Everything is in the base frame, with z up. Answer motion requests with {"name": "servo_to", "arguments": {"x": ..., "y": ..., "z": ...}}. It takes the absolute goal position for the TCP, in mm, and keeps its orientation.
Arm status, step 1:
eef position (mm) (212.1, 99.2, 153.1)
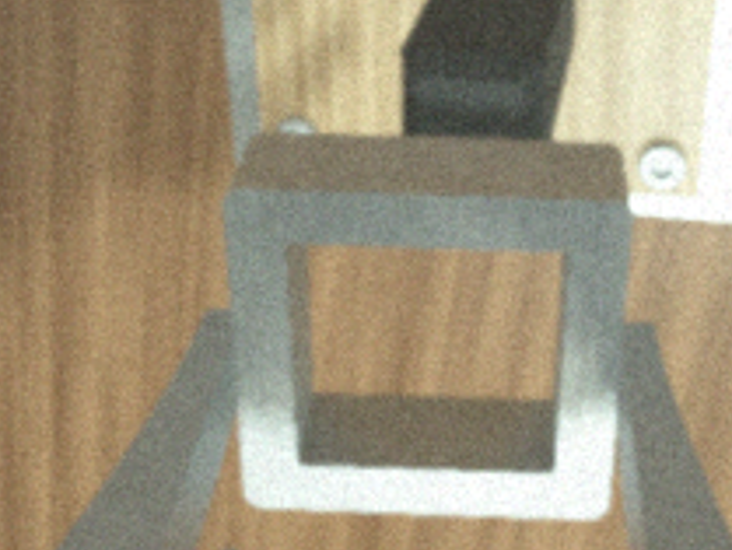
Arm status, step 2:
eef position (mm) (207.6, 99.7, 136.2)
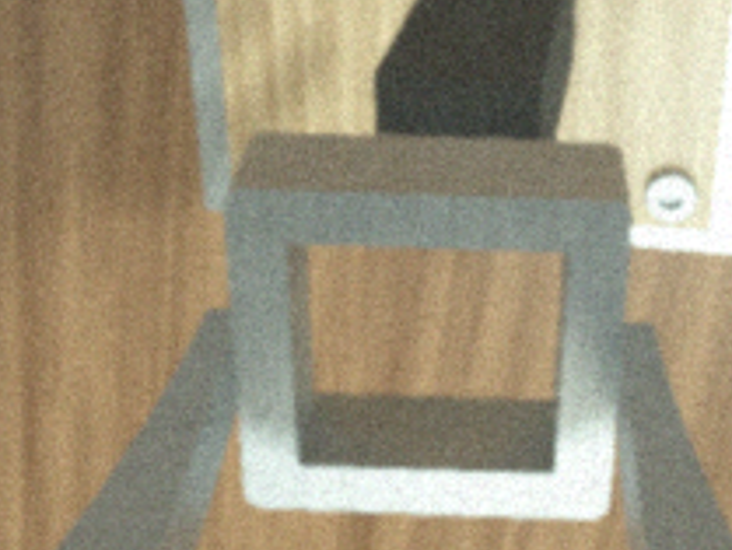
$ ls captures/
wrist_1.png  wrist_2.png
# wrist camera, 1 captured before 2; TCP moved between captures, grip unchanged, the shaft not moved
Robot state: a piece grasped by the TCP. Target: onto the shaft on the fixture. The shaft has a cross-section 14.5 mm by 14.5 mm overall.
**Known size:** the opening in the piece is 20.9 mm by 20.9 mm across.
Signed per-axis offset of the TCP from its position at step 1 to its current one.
(-4.5, 0.5, -16.9)
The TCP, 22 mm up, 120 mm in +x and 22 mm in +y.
{"name": "servo_to", "arguments": {"x": 327.6, "y": 121.7, "z": 158.2}}
